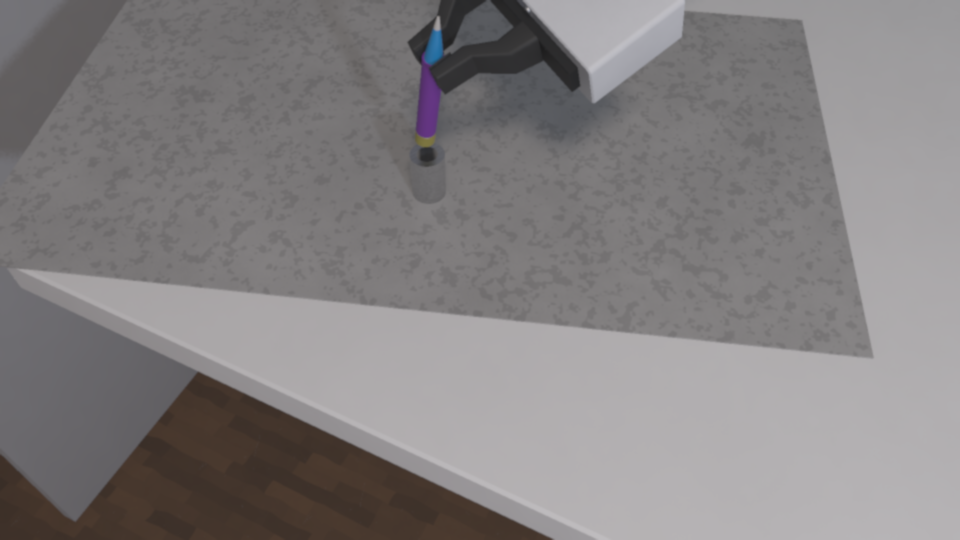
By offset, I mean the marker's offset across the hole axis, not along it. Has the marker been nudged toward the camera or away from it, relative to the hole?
Away from it

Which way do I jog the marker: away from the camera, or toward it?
toward

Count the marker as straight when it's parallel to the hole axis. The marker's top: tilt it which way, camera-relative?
Away from the camera.

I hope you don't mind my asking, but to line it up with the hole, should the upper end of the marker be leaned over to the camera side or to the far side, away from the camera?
Far side

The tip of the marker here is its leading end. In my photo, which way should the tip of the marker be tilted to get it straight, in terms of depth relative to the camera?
Toward the camera

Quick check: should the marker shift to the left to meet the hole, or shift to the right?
It should shift to the right.

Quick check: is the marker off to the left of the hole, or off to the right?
It's off to the left.

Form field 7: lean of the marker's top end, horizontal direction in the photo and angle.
Right, 6°

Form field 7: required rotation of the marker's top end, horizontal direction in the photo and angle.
Left, 6°

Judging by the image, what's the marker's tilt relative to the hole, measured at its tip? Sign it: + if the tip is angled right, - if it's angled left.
-6°
